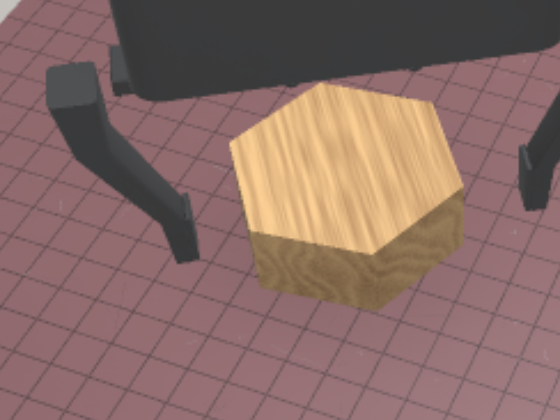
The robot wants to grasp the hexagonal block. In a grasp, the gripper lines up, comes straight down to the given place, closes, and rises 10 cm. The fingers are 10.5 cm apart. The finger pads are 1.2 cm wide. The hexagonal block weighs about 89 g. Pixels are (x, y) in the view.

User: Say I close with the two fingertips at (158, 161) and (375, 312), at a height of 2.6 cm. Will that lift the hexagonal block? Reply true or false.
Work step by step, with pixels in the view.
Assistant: Way in: clear.
The fingers overlap it by 0.5 cm from their tips.
They meet a corner or a slope.
That's too steep for friction to hold.
Answer: false
